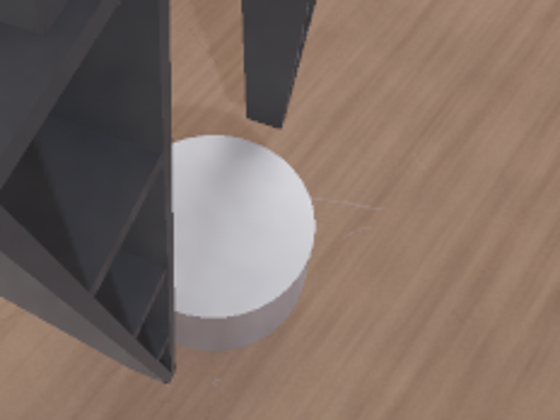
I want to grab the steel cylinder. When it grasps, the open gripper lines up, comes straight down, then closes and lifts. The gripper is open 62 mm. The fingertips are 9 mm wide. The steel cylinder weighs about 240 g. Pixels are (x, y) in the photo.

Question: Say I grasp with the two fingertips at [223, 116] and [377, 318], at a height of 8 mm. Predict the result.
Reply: It slips out as the fingers close.
